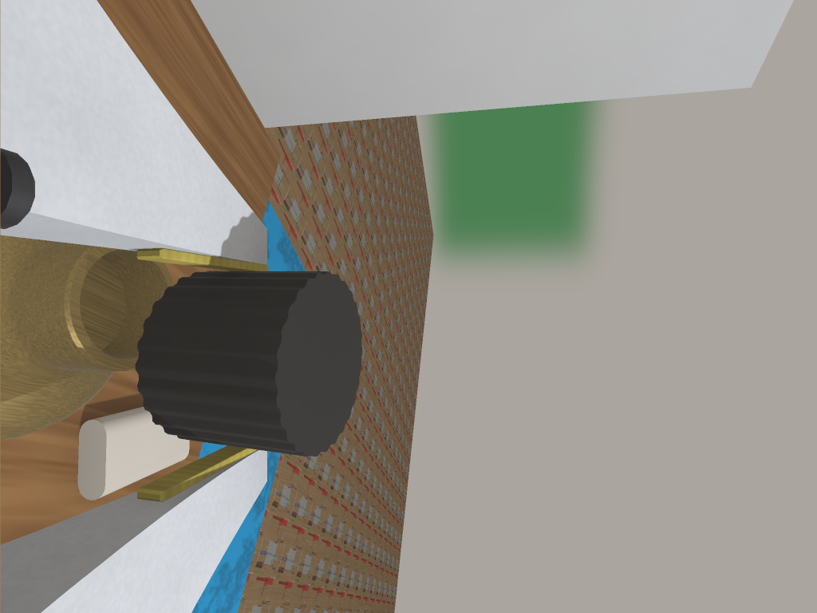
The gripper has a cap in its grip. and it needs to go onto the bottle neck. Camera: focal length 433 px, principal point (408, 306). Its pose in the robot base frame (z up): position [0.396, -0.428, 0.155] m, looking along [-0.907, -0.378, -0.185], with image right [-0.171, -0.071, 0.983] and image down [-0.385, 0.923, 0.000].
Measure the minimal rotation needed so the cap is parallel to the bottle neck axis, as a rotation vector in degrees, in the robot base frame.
[4, -5, 0]
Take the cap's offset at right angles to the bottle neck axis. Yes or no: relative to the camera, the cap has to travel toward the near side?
Yes
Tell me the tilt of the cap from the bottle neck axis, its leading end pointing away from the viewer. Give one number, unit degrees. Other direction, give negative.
6
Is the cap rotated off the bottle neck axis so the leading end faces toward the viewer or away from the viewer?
Away
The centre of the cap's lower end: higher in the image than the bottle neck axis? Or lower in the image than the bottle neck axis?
Lower
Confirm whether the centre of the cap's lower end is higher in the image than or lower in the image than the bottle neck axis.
Lower
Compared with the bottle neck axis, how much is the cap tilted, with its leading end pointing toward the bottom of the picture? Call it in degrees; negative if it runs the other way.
-2
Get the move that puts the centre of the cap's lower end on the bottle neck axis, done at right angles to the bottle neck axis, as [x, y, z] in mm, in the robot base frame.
[6.5, -7.9, 0.0]
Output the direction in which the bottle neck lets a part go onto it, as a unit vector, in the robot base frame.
[0.00, 0.00, -1.00]
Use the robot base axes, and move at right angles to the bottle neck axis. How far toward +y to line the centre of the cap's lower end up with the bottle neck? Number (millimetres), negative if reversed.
-8
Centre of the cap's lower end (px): (208, 353)
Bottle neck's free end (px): (130, 304)
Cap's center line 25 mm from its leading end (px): (322, 361)
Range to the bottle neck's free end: 10.2 cm
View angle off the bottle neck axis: 47 deg
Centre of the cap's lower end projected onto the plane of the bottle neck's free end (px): (142, 352)
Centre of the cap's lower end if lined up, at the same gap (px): (198, 303)
